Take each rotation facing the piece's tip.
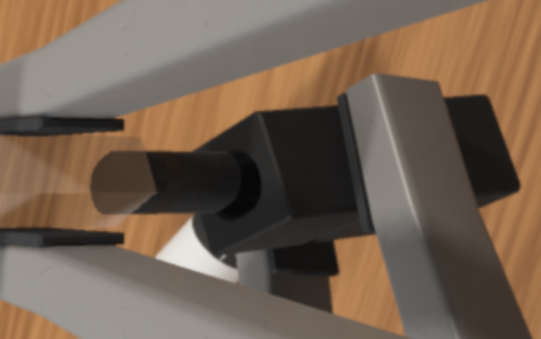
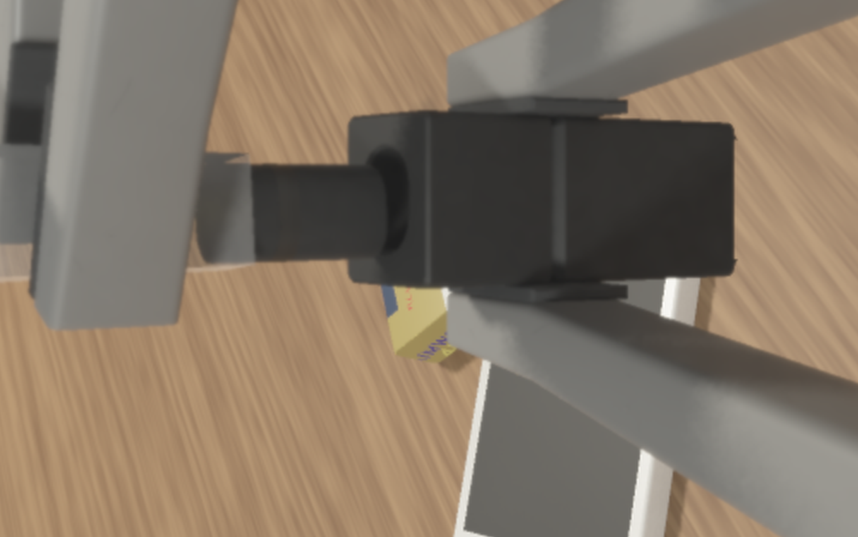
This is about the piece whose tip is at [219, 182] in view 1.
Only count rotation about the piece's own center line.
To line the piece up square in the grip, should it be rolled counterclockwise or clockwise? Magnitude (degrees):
counterclockwise, 26°
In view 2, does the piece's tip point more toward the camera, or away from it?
away
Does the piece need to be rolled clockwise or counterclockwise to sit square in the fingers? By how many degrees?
counterclockwise, 26°
